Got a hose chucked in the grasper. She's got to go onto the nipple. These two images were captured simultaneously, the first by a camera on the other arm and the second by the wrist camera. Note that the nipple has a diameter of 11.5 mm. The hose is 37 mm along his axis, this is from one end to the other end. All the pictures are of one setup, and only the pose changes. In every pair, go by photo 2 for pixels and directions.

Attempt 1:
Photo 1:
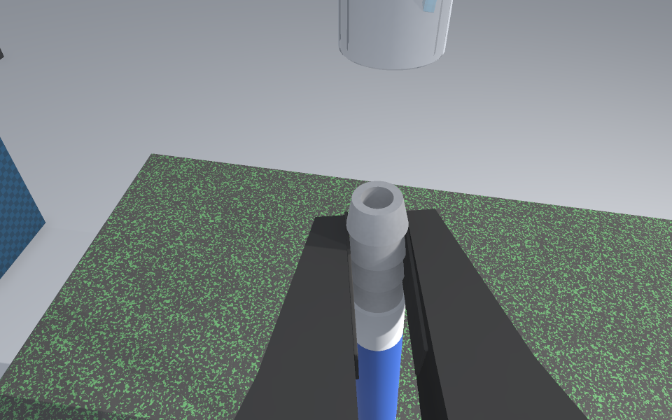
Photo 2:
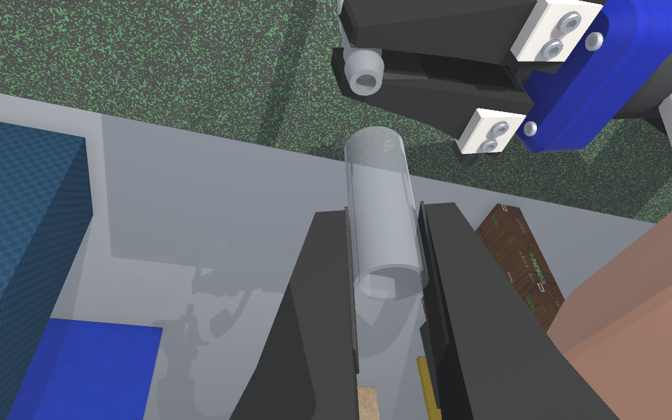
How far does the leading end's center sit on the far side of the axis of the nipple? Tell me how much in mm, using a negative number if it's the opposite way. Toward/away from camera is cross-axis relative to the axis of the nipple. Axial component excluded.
-1.9
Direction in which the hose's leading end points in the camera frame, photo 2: [-0.04, -0.78, 0.62]

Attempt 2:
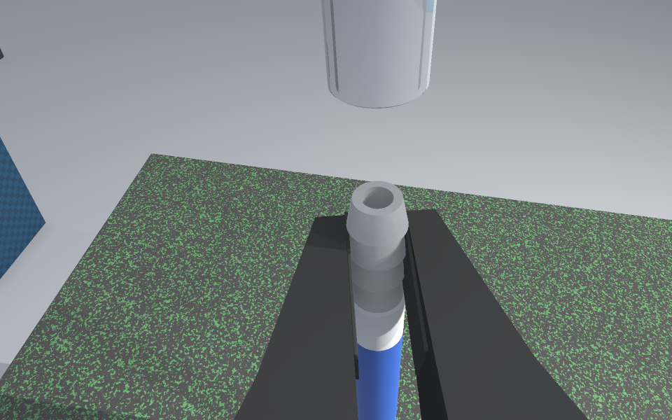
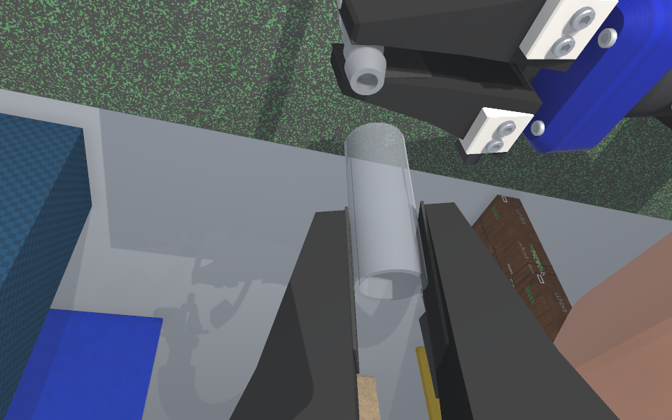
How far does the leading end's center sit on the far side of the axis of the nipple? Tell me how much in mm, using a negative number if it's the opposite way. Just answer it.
0.0
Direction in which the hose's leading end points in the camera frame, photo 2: [-0.04, -0.82, 0.56]

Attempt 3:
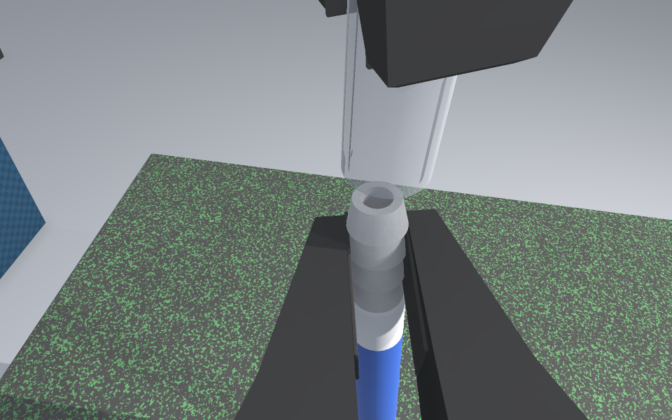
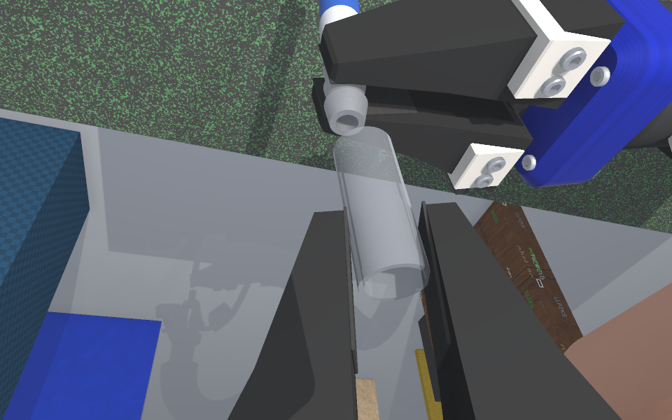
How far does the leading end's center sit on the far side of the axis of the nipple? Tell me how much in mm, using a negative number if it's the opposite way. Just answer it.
-0.2
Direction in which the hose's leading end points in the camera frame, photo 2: [-0.13, -0.78, 0.61]

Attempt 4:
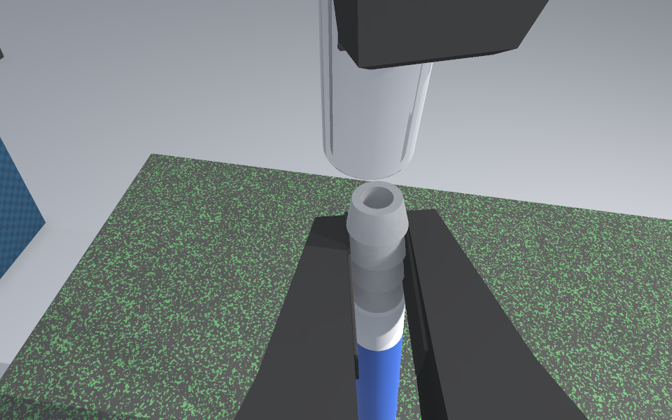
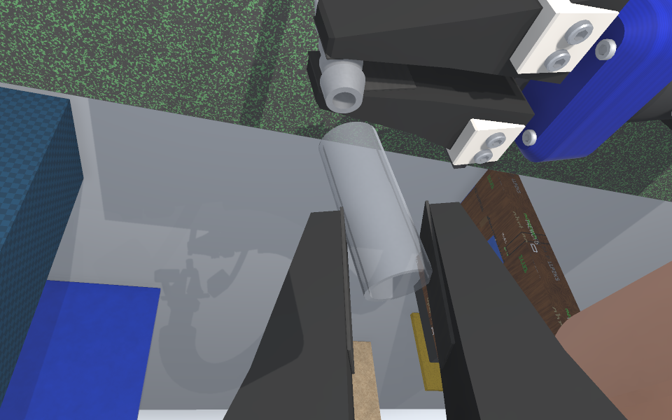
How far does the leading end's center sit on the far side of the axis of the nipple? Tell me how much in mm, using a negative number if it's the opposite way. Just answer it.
+1.6
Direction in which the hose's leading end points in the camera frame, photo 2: [-0.26, -0.83, 0.50]
